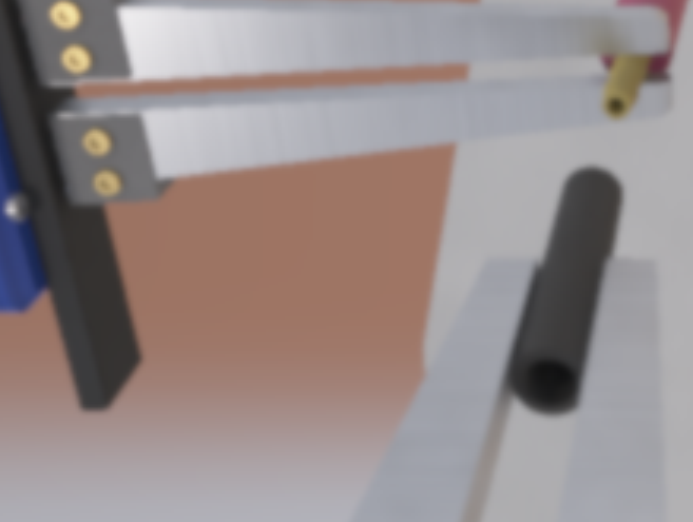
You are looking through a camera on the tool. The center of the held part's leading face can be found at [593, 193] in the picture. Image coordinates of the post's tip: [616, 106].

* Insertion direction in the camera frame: [0.06, -0.41, 0.91]
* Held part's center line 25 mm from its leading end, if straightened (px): [567, 269]
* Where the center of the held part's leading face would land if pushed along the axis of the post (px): [617, 122]

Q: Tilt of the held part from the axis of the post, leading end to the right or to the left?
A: Left

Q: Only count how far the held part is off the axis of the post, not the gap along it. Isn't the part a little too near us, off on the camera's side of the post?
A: No

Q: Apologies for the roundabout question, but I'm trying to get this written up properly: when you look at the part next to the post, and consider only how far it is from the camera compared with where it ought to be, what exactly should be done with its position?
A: Move it closer to the camera
